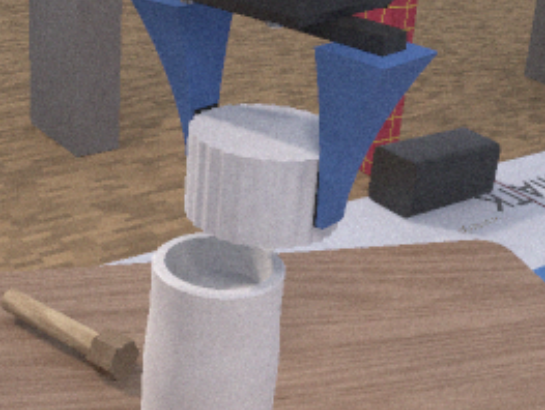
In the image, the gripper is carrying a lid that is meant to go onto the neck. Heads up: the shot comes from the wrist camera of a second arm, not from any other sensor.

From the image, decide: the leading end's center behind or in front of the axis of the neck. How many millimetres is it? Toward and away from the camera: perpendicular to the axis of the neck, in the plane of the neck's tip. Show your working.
Leading end at (261, 212), neck at (219, 261)
Gap along the axis ≈ 18.3 mm
Pushed straight on, it lands at (256, 260)
Its miss has a component of 5.0 px away from the viewer
Scale that way ≈ 1.4 px/mm
Offset = 5.0 / 1.4 = 3.6 mm
Final answer: behind, 3.6 mm
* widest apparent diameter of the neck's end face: 128 px
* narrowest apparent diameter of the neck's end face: 62 px
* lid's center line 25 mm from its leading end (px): (268, 142)
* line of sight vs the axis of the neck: 61°
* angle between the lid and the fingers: 2°
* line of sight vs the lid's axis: 65°
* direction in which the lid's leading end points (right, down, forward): [-0.03, 0.87, 0.49]
